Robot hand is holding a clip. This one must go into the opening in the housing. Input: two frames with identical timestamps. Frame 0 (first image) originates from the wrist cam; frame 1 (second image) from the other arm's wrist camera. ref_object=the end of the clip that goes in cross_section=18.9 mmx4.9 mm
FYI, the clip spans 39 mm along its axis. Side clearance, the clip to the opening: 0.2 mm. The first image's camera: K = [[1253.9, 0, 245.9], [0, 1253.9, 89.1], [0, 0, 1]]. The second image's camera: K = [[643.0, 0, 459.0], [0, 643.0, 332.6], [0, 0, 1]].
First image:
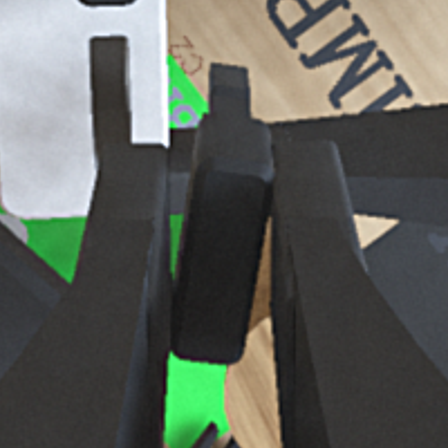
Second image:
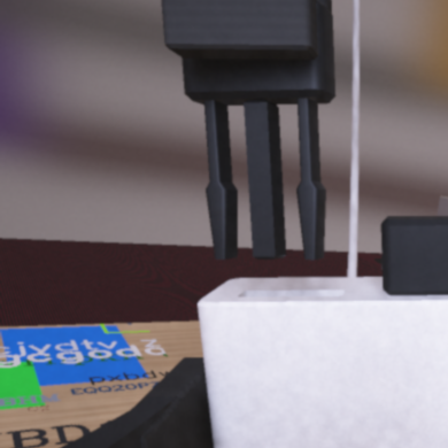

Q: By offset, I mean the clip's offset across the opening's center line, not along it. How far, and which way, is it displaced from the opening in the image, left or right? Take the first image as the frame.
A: 13 mm right
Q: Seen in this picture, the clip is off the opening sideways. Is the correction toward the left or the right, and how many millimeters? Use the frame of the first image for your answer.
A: Toward the left, 13 mm
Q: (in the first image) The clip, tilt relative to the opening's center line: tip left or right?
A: right
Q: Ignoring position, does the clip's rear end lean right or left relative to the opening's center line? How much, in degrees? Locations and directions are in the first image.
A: left, 6°
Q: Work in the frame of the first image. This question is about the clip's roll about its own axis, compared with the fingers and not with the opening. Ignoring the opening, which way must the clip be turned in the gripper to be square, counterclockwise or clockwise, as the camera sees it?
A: It must be turned counterclockwise in the gripper.
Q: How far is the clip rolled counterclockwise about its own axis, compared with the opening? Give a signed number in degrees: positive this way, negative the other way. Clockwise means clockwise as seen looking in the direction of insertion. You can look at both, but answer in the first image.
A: -9
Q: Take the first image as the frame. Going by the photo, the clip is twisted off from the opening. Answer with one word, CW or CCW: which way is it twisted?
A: CW
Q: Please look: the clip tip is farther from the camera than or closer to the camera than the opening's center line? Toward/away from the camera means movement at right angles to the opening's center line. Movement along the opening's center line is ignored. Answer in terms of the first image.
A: farther
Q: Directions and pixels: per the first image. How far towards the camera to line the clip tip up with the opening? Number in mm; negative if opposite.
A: 2
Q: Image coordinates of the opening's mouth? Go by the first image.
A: (111, 105)
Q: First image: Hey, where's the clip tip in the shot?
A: (219, 126)
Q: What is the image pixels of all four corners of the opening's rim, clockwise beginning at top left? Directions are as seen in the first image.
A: (87, 36), (128, 34), (133, 171), (94, 173)
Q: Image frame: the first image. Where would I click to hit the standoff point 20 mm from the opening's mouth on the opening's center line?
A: (115, 162)
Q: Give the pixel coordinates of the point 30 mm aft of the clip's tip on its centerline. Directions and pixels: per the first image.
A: (220, 230)
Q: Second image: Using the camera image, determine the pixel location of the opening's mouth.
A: (292, 293)
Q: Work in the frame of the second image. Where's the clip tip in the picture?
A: (270, 258)
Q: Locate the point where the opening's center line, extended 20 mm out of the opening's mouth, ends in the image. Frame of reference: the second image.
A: (284, 185)
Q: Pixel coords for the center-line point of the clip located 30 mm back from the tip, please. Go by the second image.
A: (259, 66)
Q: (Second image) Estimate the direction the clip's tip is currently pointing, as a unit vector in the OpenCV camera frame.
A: [0.00, 0.98, 0.18]
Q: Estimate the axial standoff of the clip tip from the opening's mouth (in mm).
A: 9 mm
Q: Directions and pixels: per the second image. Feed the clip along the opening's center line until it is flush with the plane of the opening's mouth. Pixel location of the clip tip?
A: (274, 311)
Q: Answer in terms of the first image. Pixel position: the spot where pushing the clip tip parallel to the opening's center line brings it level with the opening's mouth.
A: (212, 102)
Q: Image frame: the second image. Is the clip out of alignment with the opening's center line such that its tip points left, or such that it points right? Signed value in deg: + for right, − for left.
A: -1
